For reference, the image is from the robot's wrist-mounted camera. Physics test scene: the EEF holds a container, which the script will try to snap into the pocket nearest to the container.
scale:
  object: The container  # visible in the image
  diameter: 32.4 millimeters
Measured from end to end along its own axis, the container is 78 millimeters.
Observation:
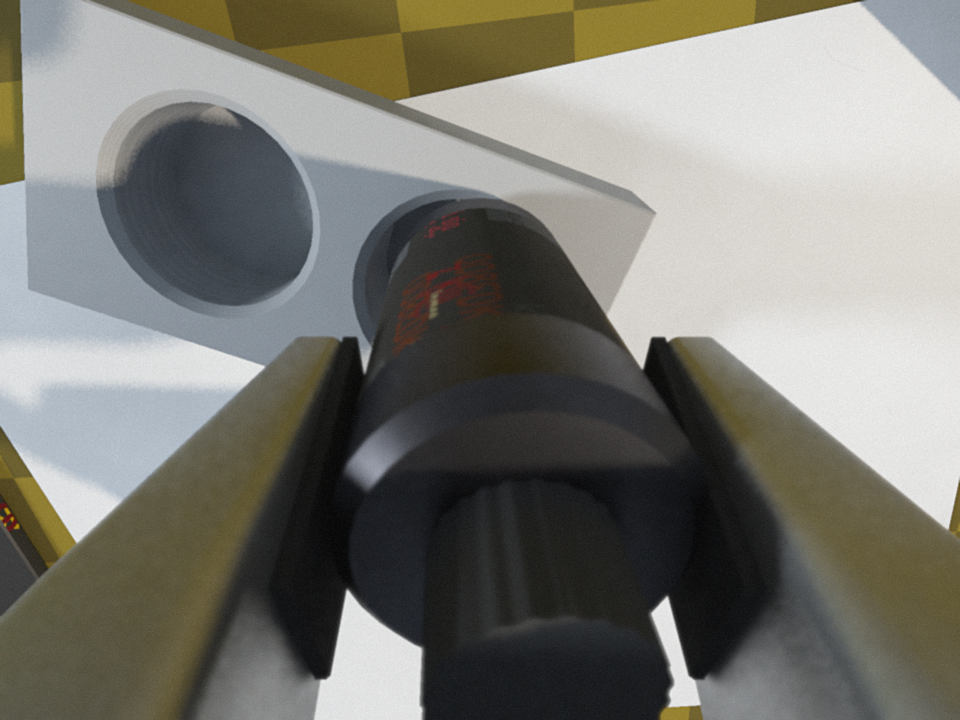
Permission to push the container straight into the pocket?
No. Swing the container's rear end 7° left, pivoting on its leading end. Move the container 3 mm left and 6 mm away from the camera. Then push it straight in.
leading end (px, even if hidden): (479, 283)
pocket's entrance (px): (458, 300)
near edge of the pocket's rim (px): (480, 204)
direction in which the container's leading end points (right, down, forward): [-0.06, -0.46, 0.89]
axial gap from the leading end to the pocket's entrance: 4 mm
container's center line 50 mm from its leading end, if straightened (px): (451, 428)
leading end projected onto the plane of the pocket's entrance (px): (480, 277)
